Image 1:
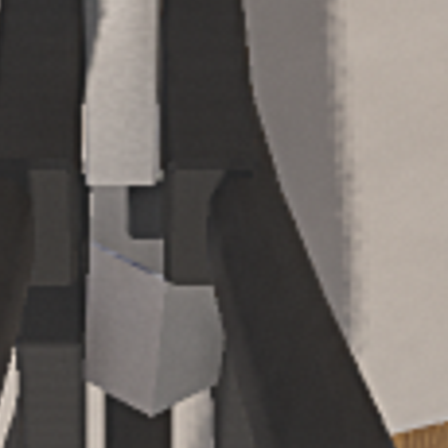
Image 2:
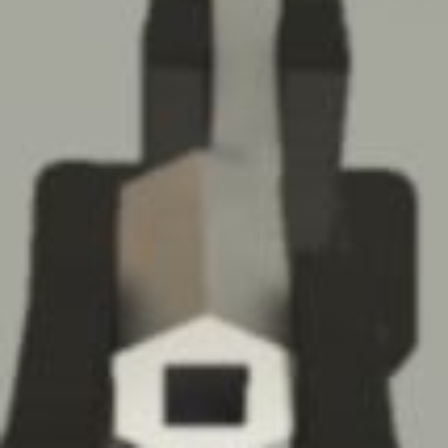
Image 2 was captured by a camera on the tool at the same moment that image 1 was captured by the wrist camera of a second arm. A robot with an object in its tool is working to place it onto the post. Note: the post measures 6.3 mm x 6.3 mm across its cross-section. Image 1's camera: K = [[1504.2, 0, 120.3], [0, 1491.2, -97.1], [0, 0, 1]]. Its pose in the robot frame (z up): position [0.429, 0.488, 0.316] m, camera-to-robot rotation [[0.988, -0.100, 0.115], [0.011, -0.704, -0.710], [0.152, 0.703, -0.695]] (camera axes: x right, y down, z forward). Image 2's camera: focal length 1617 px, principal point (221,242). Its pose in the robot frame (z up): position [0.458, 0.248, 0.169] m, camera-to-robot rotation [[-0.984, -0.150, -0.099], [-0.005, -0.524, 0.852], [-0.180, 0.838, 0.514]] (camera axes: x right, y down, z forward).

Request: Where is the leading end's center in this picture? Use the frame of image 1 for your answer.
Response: (163,209)

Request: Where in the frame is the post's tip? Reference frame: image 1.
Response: (120,156)

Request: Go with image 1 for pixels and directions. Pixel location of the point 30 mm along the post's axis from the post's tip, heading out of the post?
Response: (120,342)

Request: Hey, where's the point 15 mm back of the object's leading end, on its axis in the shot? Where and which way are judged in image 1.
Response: (154,302)

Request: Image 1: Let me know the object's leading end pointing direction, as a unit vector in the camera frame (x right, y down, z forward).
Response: [0.04, -0.75, -0.66]

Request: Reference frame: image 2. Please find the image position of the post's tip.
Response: (244,173)

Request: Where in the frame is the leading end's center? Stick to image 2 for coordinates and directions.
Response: (198,222)

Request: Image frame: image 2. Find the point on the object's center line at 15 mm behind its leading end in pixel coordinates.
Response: (202,330)

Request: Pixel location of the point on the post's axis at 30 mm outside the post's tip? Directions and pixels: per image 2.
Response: (245,393)

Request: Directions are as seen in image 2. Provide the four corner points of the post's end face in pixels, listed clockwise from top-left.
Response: (210,143), (281,145), (277,203), (208,202)

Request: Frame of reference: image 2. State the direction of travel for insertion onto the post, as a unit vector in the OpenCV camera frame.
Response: [0.01, -0.58, 0.81]

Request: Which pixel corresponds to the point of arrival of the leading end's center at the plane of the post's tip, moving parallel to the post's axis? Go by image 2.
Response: (200,182)

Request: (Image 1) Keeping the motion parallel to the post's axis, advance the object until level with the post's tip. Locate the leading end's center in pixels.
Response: (165,166)

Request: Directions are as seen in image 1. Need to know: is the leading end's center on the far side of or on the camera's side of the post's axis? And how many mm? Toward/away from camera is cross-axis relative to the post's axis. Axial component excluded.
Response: 1.0 mm to the camera's side

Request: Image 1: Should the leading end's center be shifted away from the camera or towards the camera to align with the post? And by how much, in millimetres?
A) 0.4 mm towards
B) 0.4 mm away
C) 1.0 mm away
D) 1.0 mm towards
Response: C

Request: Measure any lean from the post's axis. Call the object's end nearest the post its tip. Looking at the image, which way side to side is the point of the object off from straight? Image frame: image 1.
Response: Right

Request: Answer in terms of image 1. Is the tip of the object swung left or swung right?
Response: It's swung right.

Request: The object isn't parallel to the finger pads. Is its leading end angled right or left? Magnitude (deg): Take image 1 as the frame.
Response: 2° right

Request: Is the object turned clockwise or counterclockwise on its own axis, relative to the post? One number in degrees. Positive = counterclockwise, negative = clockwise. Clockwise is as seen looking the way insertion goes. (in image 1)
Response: 0
